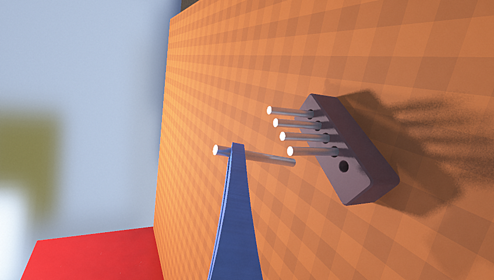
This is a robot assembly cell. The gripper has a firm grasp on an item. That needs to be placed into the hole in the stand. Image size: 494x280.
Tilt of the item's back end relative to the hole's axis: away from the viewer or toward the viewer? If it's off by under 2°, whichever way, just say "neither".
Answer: Toward
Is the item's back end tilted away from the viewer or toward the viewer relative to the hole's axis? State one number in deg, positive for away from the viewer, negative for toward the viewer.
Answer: -5
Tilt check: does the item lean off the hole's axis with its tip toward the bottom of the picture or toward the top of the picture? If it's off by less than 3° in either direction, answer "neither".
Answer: Down
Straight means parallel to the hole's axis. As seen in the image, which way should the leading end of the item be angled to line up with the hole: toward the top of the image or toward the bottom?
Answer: top
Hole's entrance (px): (343, 166)
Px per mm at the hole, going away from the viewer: 1.3
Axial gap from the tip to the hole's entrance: 24.9 mm
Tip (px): (292, 162)
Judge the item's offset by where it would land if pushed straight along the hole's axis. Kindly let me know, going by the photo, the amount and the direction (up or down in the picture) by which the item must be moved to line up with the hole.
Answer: Down, 2.9 mm
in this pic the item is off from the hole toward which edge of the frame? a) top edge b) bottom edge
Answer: a
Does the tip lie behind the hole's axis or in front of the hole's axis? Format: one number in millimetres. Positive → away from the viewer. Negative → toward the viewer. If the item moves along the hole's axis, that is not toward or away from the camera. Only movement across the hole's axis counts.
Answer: 17.6
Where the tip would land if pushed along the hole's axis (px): (322, 162)
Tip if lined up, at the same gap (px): (312, 167)
